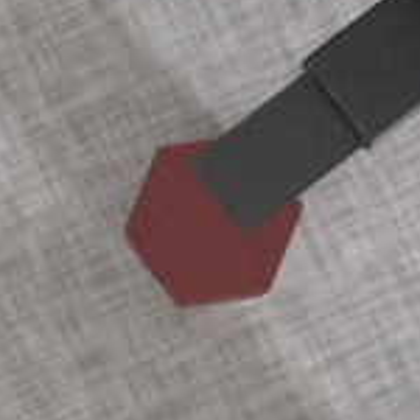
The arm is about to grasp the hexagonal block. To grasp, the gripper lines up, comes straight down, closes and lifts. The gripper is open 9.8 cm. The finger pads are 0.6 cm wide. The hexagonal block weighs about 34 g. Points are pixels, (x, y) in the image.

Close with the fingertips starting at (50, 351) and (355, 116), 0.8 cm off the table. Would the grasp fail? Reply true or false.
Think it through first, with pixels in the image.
Way in: clear.
The fingers overlap it by 2.2 cm from their tips.
Width at the pads: 3.8 cm
Once gripped, the pads press on it head-on.
Weight: about 34 g
Center of mass: (212, 224), 0.1 cm horizontally from the middle of where it's gripped
The pads can hold that.
Answer: false
